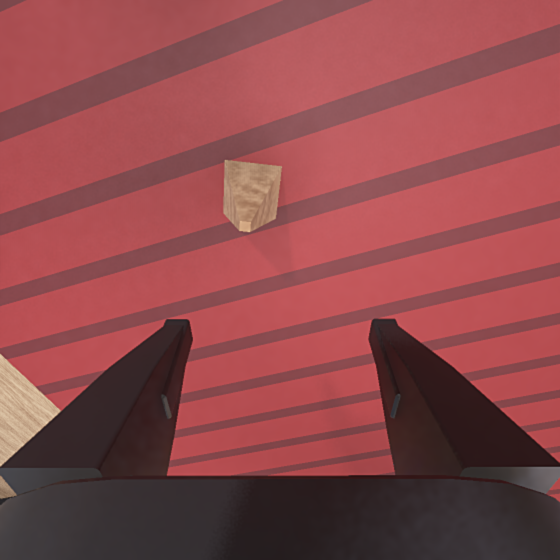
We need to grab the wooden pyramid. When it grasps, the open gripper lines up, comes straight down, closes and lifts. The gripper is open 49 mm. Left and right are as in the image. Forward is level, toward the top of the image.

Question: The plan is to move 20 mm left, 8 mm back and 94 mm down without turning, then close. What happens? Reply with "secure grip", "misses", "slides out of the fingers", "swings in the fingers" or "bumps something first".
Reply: secure grip

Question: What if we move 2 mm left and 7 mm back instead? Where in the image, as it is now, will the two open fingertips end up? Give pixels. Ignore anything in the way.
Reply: (189, 347) and (360, 346)

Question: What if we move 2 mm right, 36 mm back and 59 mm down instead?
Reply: (231, 301) and (336, 300)

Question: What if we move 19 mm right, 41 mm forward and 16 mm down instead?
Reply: (260, 161) and (457, 161)

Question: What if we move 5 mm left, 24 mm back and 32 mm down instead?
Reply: (204, 318) and (331, 318)
